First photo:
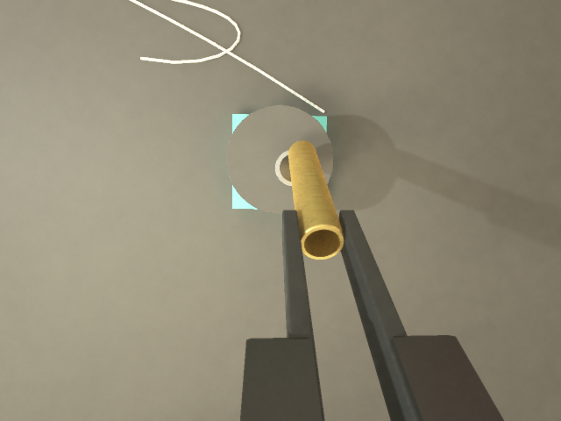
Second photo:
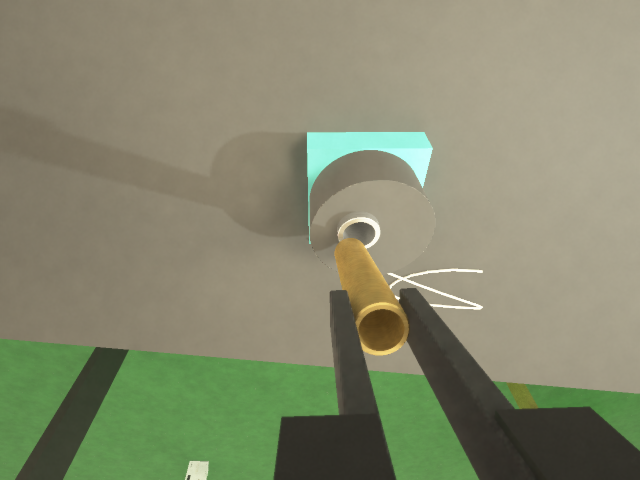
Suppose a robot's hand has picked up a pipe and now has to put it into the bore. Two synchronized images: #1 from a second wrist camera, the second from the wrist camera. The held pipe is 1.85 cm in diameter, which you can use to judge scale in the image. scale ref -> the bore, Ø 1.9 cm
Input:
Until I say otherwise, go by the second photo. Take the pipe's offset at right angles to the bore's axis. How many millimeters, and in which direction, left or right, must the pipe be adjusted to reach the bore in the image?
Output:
6.9 mm, right
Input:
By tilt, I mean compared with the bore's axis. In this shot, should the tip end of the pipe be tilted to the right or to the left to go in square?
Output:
It should be tilted to the right.
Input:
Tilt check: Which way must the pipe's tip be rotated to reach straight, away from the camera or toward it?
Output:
The tip must be rotated 27° toward the camera.
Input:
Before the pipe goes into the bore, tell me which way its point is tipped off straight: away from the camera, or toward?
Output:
Away
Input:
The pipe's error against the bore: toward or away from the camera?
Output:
Away
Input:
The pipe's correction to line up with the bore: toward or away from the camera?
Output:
Toward
